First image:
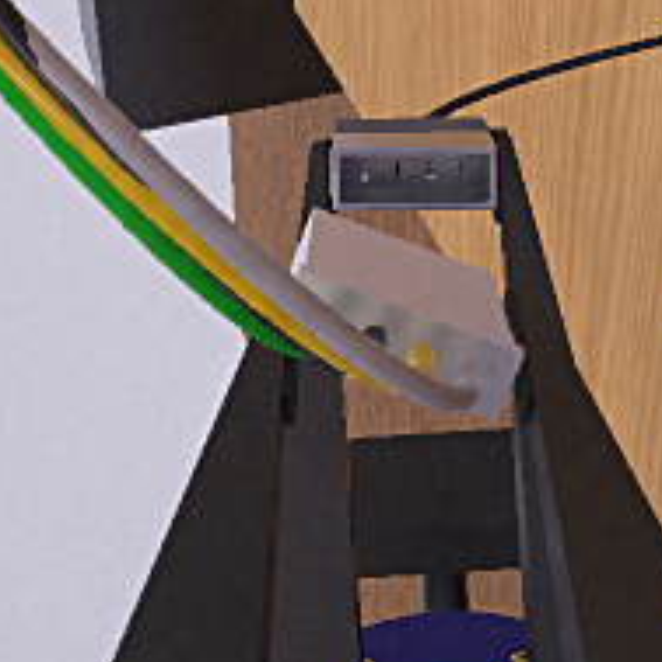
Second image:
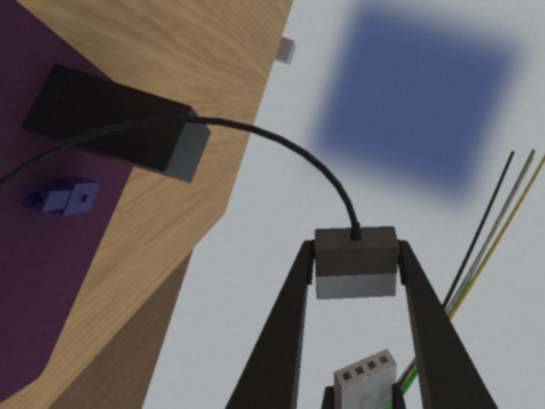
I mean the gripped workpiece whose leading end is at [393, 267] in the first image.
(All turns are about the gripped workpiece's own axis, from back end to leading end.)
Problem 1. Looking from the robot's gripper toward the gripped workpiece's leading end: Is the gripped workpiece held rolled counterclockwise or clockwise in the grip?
Clockwise
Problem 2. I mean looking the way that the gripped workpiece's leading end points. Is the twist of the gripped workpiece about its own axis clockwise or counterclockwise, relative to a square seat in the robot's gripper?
Clockwise
